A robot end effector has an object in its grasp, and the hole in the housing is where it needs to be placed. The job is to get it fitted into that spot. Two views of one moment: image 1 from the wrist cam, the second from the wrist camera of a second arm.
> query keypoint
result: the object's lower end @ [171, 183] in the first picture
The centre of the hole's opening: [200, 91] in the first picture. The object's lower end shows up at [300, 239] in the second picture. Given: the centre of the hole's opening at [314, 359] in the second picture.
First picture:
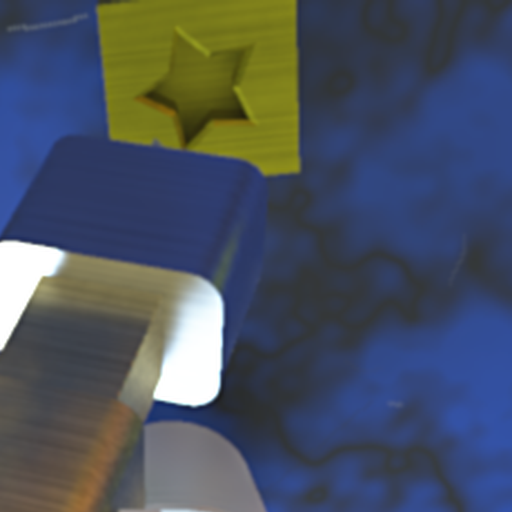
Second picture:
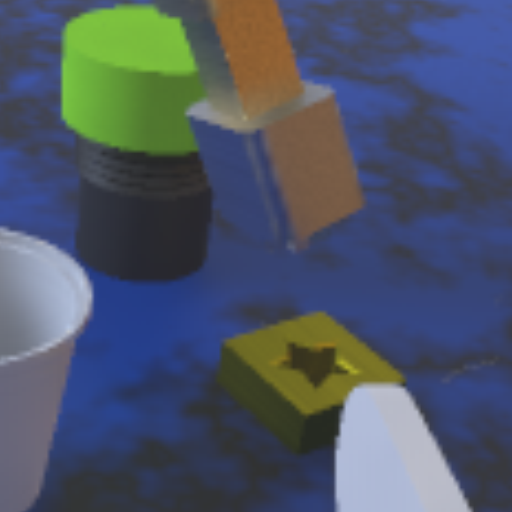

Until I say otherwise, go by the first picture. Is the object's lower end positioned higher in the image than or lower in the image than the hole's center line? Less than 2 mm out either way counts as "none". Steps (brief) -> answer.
Tip at [171, 183], hole at [200, 91]
Gap along the axis ≈ 26.5 mm
Pushed straight in, it lands at [170, 126]
Its miss has a component of 35.9 px down in the image
Scale that way ≈ 6.88 px/mm
Offset = 35.9 / 6.88 = 5.2 mm
Answer: lower
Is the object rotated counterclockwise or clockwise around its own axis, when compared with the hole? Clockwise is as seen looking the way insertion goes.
clockwise
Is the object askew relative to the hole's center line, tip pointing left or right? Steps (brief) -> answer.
Tip at [171, 183]
50 mm back along its center line: [43, 450]
If it were straight, that would be at [174, 343]
The difference has a component of 128.4 px left
At about 9.58 px/mm, that's 128.4 / 9.58 = 13.4 mm
Its back end leans asin(13.4 / 50) = 16° that way, so its tip points right
Answer: right
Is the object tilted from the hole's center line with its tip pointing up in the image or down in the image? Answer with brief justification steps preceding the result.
Tip at [171, 183]
50 mm back along its center line: [43, 450]
If it were straight, that would be at [174, 343]
The difference has a component of 130.4 px down in the image
At about 8.55 px/mm, that's 130.4 / 8.55 = 15.3 mm
Its back end leans asin(15.3 / 50) = 18° that way, so its tip points up in the image
Answer: up
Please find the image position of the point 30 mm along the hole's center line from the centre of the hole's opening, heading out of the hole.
[206, 152]
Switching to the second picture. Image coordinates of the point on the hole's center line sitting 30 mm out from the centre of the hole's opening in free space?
[337, 230]
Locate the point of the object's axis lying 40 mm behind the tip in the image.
[239, 46]
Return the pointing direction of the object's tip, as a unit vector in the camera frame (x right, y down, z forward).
[0.37, 0.82, 0.44]
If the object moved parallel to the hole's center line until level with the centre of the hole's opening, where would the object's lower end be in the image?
[282, 353]
